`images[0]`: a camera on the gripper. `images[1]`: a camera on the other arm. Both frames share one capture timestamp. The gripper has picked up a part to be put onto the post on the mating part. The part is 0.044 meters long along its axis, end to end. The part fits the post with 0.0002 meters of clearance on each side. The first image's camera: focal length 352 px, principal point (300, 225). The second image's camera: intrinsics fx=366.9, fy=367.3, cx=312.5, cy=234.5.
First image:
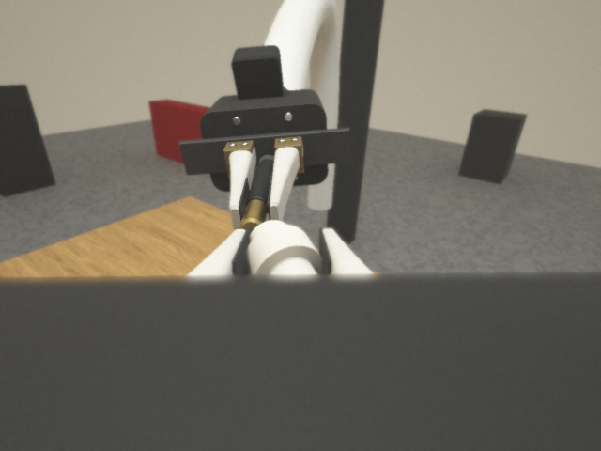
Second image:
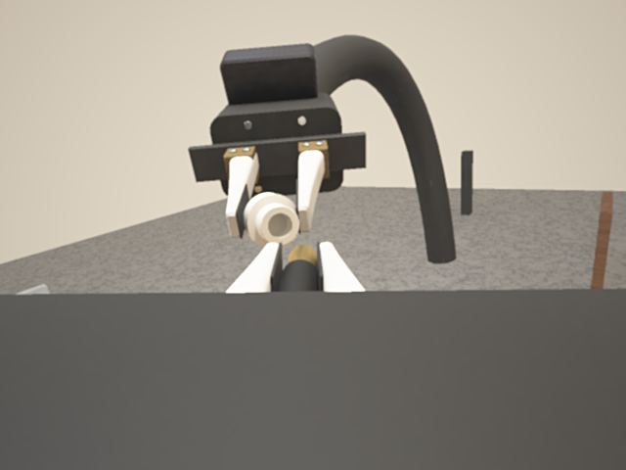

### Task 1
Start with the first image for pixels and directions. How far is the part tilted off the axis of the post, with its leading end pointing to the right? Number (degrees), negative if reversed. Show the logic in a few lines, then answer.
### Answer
Leading end at (270, 239)
20 mm back along its center line: (287, 272)
If it were straight, that would be at (264, 272)
The difference has a component of 22.4 px to the right
At about 3.04 px/mm, that's 22.4 / 3.04 = 7.4 mm
Its tail end leans asin(7.4 / 20) = 22° that way, so its leading end points to the left
Answer: -22

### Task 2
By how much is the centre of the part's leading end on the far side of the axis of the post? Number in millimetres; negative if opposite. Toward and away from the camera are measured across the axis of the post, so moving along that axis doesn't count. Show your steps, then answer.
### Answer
The first image: leading end at (270, 239), post at (251, 229)
The second image: leading end at (280, 225), post at (303, 257)
Let g be the gap along the axis, d the offset away from the first image's camera, and s the offset to the right in the first image
s ≈ 8.1 mm
In the first image it looks 1.7 mm out along the axis: 0.53 g + 0.84 d - 0.04 s = 1.7
In the second image it looks 11.2 mm out along the axis: 0.31 g - 0.84 d - 0.44 s = 11.2
Solving: g = 20.0 mm, d = -10.2 mm
Answer: -10.2

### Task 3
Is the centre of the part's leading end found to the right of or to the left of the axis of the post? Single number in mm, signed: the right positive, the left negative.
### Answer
8.1

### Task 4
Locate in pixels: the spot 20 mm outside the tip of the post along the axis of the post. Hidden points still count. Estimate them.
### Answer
(244, 256)

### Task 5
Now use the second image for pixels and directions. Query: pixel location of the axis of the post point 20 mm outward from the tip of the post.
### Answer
(306, 242)

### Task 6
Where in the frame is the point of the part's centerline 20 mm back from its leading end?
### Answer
(269, 220)

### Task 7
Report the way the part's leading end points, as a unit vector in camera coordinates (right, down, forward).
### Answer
[0.33, 0.15, -0.93]

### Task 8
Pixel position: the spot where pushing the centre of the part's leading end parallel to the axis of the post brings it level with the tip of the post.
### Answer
(274, 237)

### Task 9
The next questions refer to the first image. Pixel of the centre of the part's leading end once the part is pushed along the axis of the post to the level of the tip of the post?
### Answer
(274, 213)

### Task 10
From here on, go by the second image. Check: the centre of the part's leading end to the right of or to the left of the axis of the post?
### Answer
left

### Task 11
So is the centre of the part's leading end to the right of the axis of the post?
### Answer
no
